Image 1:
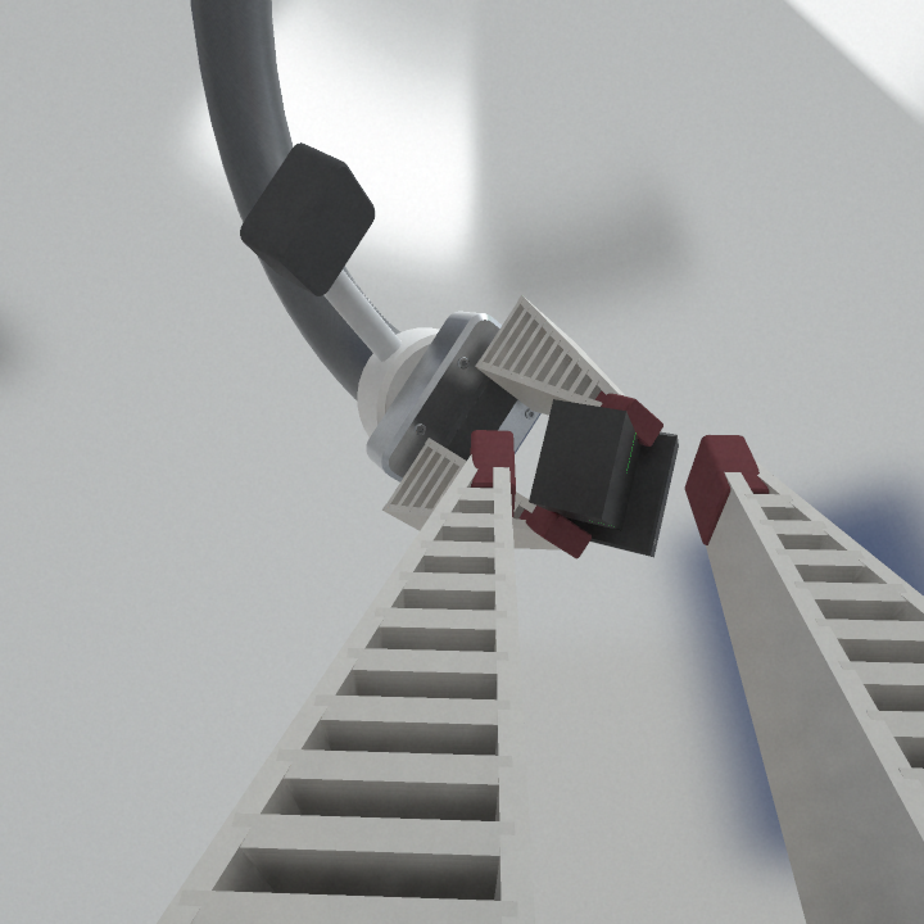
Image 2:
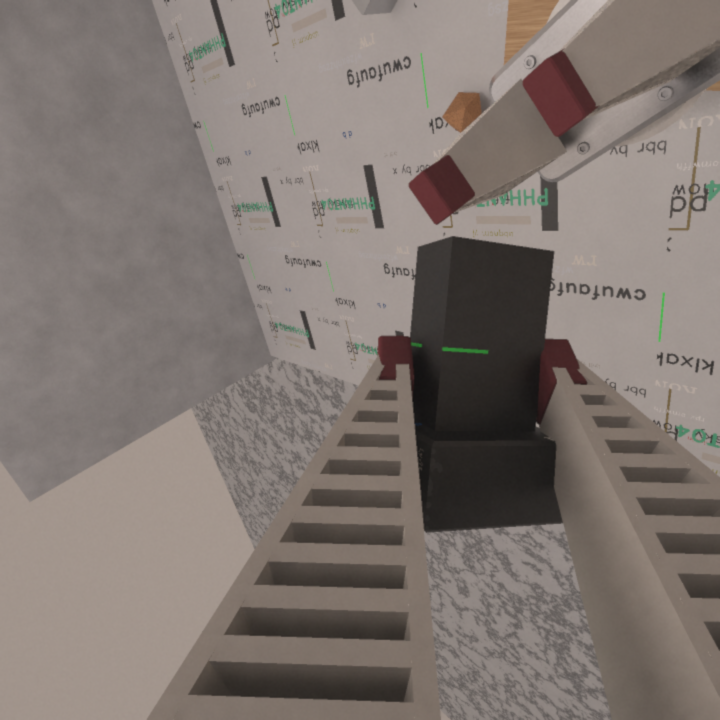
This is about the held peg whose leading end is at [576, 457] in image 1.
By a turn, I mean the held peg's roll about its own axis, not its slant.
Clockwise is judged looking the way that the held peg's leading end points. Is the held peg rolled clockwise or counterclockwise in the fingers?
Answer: clockwise

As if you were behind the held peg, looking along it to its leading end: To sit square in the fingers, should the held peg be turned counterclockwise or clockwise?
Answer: counterclockwise

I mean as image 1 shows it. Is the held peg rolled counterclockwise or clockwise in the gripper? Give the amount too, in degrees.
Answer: counterclockwise, 18.9 degrees

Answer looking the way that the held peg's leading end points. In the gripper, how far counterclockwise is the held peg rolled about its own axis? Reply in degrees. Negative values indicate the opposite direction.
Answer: -18.9
